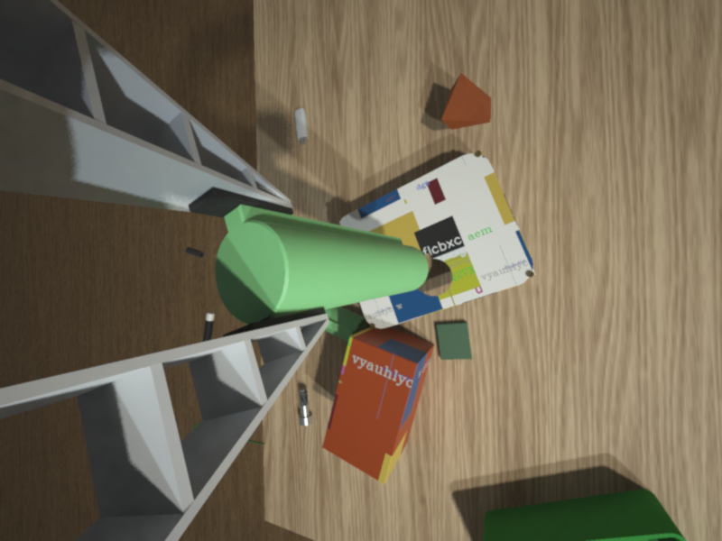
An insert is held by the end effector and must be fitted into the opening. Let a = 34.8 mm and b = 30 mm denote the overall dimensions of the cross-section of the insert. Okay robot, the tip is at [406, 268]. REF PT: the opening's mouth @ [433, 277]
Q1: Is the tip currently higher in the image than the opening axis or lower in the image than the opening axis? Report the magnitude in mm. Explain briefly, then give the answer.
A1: Tip at [406, 268], opening at [433, 277]
Gap along the axis ≈ 72.6 mm
Pushed straight in, it lands at [429, 268]
Its miss has a component of 8.4 px up in the image
Scale that way ≈ 1.15 px/mm
Offset = 8.4 / 1.15 = 7.3 mm
Answer: Higher, 7.3 mm

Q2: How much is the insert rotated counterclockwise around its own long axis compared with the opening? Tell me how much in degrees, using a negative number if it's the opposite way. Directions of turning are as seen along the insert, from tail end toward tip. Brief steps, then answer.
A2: Across its tip, its midline runs from [397, 245] to [415, 292]
Matched to the opening, that would run from [397, 245] to [415, 292]
So it's rolled about 0°
Answer: 0

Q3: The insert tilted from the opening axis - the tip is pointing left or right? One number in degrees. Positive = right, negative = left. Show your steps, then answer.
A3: Tip at [406, 268]
50 mm back along its center line: [371, 269]
If it were straight, that would be at [378, 268]
The difference has a component of 6.9 px left
At about 1.83 px/mm, that's 6.9 / 1.83 = 3.8 mm
Its tail end leans asin(3.8 / 50) = 4° that way, so its tip points right
Answer: +4

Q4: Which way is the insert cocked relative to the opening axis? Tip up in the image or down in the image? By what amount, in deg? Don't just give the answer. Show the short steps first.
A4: Tip at [406, 268]
50 mm back along its center line: [371, 269]
If it were straight, that would be at [378, 268]
The difference has a component of 1.3 px down in the image
At about 1.97 px/mm, that's 1.3 / 1.97 = 0.7 mm
Its tail end leans asin(0.7 / 50) = 1° that way, so its tip points up in the image
Answer: Up, 1 degree
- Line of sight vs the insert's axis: 20 degrees
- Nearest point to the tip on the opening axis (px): [410, 279]
